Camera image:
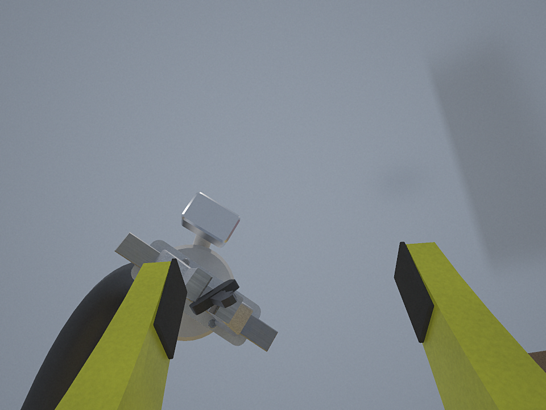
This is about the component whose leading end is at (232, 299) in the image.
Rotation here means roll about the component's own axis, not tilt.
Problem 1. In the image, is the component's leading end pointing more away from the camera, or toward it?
toward
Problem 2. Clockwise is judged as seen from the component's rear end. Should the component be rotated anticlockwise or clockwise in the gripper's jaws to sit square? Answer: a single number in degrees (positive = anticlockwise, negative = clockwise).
-25
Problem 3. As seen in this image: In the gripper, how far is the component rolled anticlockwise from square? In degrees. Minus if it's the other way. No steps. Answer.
-25
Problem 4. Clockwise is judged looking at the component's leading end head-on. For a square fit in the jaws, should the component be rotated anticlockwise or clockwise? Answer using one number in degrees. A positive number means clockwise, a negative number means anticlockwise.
-25
